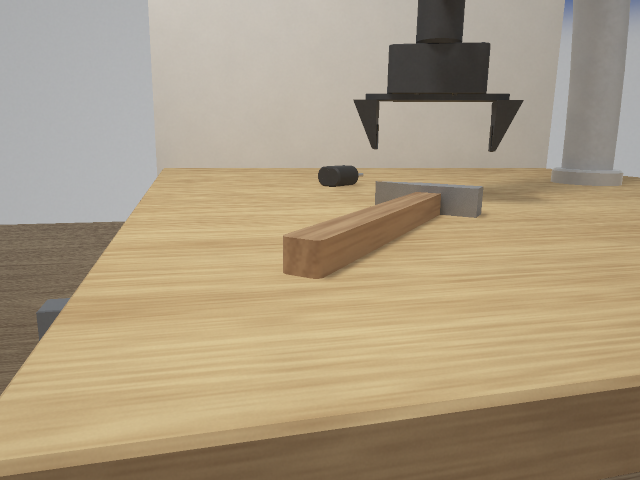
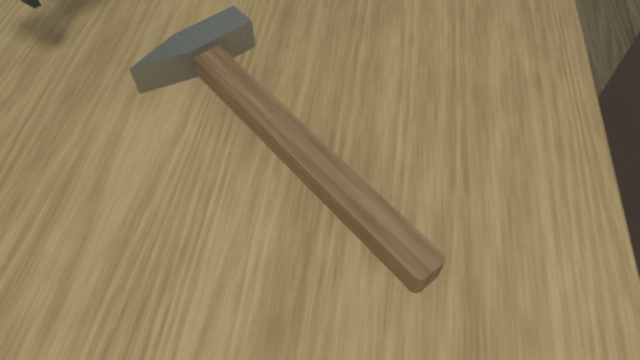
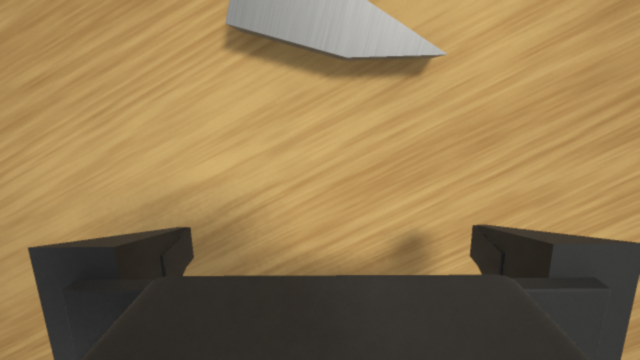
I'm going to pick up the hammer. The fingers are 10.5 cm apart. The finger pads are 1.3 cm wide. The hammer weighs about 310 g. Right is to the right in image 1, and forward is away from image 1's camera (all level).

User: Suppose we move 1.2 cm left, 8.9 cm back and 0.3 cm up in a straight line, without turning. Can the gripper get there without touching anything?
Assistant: Yes.
